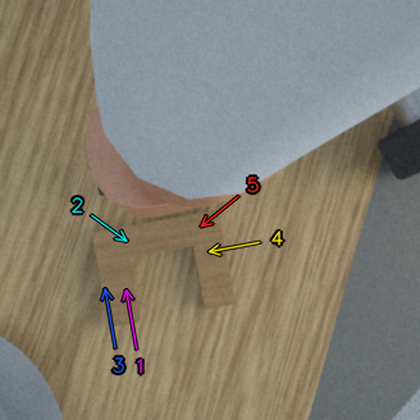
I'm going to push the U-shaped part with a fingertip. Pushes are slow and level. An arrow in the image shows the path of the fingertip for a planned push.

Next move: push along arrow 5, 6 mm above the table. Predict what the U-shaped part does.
It slides along with almost no turn.
